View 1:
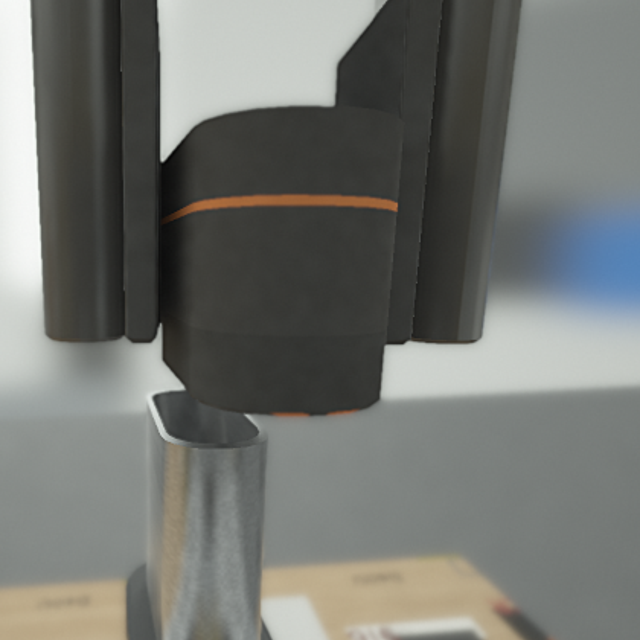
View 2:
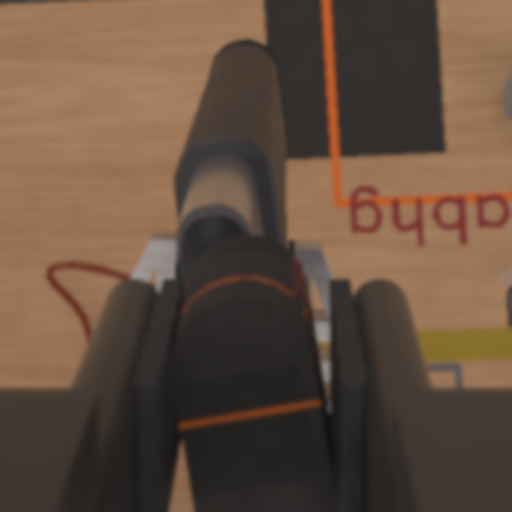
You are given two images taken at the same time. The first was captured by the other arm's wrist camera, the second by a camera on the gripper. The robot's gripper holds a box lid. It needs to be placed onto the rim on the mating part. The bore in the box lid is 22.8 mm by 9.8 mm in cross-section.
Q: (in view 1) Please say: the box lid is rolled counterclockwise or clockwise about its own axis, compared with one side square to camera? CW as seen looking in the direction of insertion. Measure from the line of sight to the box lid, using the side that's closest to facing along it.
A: counterclockwise
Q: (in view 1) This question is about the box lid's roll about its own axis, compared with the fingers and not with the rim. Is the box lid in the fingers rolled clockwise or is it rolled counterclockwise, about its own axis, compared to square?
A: counterclockwise
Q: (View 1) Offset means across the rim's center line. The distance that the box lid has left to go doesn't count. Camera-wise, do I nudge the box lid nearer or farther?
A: farther
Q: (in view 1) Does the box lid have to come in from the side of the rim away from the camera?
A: No
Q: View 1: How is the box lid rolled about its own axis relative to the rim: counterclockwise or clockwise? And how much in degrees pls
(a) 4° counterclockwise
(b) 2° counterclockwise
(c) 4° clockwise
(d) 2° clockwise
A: b
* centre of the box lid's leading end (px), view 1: [253, 376]
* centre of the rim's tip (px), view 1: [199, 411]
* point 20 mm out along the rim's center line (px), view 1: [202, 193]
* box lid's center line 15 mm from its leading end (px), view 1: [259, 195]
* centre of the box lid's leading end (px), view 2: [257, 350]
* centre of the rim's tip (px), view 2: [221, 295]
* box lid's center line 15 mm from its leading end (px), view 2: [254, 417]
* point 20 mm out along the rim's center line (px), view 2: [210, 374]
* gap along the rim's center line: 4.4 mm
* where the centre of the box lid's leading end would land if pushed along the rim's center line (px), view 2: [258, 334]
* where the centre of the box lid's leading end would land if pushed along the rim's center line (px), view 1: [252, 425]
